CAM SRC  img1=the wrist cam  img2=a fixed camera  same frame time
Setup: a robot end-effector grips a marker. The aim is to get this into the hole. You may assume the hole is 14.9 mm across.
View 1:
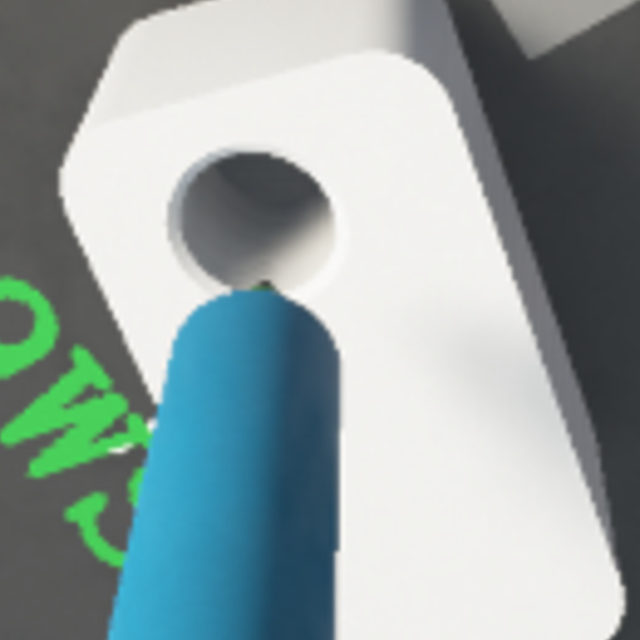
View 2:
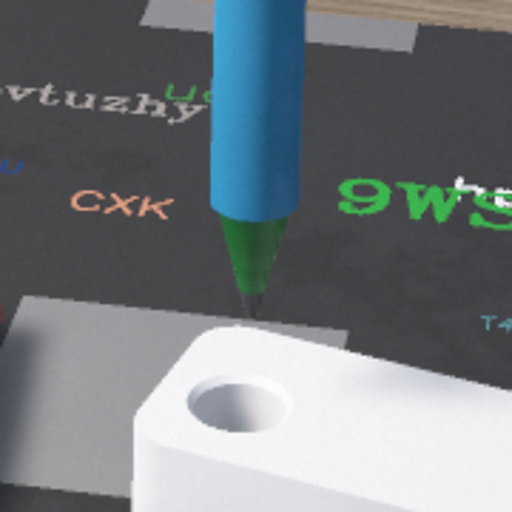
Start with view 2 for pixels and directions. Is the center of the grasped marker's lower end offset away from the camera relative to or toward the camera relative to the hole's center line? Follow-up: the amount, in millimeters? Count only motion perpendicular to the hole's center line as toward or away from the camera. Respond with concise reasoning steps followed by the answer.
View 2: leading end at (251, 317), hole at (239, 402)
View 1: leading end at (265, 287), hole at (258, 228)
Let g be the gap along the axis, d the offset away from view 2's camera, and s the offset to the right in view 2
s ≈ 1.2 mm
In view 2 it looks 13.5 mm out along the axis: 0.84 g + 0.55 d = 13.5
In view 1 it looks 5.1 mm out along the axis: 0.34 g - 0.74 d + 0.58 s = 5.1
Solving: g = 15.4 mm, d = 1.1 mm
So: away, 1.1 mm

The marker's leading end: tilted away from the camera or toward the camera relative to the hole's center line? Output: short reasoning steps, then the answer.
If it were straight, the marker would be seen about 59° from end-on
It's seen about 61° from end-on
Its back end leans 61 - 59 = 2° away from the camera, so its leading end points toward the camera
So: toward

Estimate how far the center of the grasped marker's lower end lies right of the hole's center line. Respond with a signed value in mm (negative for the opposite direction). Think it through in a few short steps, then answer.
Leading end at (251, 317), hole at (239, 402)
Gap along the axis ≈ 15.4 mm
Pushed straight in, it lands at (247, 399)
Its miss has a component of 7.5 px right
Scale that way ≈ 6.24 px/mm
Offset = 7.5 / 6.24 = 1.2 mm
So: 1.2
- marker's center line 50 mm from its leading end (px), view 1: (239, 512)
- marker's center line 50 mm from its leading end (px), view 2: (259, 27)
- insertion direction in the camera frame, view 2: [-0.04, 0.89, 0.45]
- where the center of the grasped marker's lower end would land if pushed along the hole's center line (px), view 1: (275, 231)
